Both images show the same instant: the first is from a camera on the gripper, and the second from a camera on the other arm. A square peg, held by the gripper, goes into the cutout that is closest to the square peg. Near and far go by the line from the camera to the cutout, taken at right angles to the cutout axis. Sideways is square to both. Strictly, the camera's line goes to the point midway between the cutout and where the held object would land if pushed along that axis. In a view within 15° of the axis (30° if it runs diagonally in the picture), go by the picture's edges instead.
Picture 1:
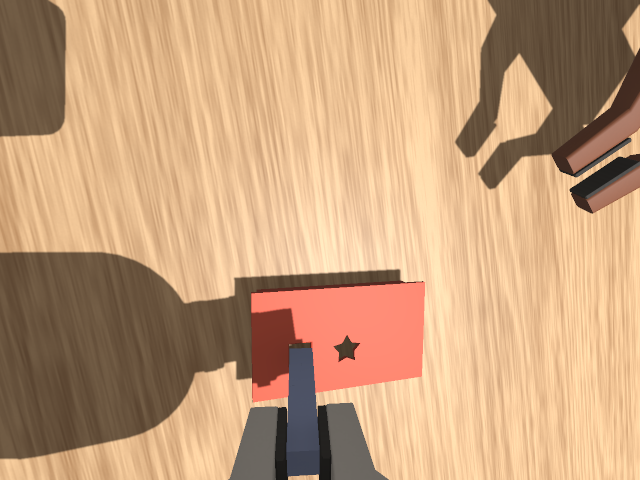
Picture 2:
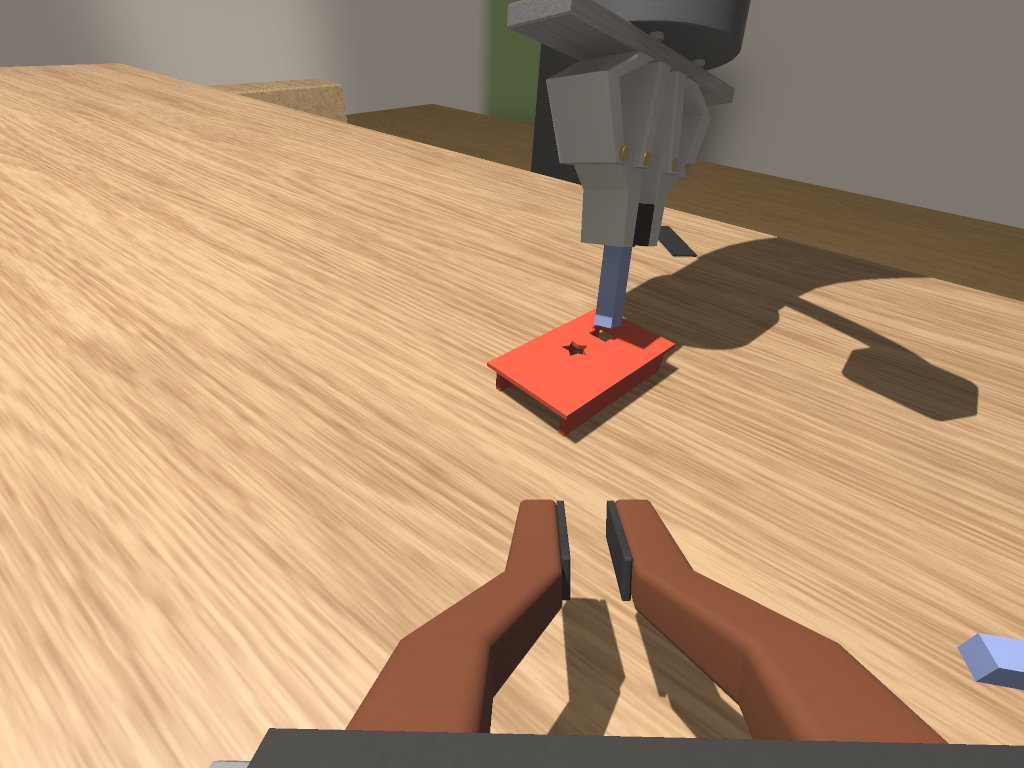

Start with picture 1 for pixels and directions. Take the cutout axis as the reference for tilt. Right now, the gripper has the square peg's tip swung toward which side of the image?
Right
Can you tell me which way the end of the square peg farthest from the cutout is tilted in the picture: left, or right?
Left
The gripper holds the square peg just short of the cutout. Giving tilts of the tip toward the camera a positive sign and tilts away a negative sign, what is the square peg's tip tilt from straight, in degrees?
+6°
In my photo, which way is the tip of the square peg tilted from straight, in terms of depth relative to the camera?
Toward the camera
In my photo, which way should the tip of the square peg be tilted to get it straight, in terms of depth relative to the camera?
Away from the camera
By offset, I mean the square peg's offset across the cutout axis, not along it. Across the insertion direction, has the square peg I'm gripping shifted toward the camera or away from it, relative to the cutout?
It has shifted toward the camera.
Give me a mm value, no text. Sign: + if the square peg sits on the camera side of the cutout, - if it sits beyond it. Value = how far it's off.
1.1
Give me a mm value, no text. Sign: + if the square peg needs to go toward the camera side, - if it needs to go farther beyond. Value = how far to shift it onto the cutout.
-1.1
